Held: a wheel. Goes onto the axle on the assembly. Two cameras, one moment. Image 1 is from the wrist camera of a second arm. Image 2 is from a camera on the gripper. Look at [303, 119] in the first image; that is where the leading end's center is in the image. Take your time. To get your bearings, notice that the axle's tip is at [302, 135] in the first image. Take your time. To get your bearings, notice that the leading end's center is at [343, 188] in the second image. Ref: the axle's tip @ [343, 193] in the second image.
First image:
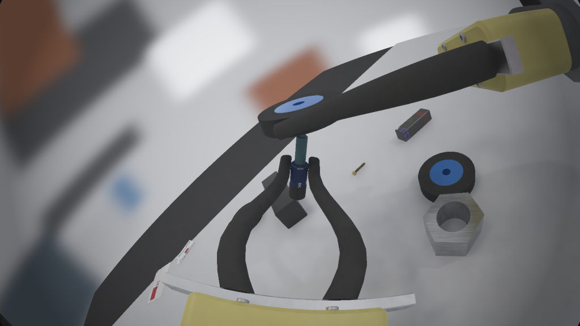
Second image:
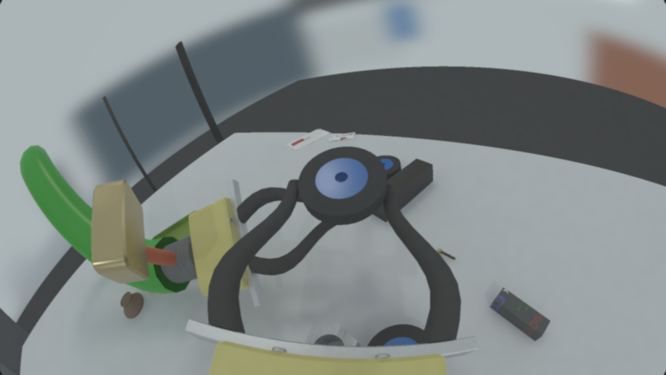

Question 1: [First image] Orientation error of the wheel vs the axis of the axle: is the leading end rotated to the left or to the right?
right

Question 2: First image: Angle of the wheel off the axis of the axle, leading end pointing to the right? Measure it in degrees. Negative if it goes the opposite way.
19.9

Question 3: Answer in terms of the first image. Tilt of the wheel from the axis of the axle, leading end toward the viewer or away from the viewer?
away

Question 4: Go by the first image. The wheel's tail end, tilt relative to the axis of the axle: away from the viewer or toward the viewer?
toward
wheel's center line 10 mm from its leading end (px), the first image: [299, 105]
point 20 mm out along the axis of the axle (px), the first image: [304, 104]
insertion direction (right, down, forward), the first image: [-0.05, 0.88, 0.47]
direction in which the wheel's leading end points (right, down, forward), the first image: [0.29, 0.84, 0.46]
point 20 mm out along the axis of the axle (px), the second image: [343, 182]
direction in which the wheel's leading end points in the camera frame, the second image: [0.17, 0.61, 0.77]
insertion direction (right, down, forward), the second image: [0.04, 0.33, 0.94]
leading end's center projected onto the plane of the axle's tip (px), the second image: [343, 193]
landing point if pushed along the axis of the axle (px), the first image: [302, 135]

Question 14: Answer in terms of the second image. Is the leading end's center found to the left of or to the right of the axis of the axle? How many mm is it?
0.1 mm right

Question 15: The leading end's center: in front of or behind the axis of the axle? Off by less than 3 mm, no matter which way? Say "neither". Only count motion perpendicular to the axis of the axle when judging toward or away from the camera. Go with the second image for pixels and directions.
neither
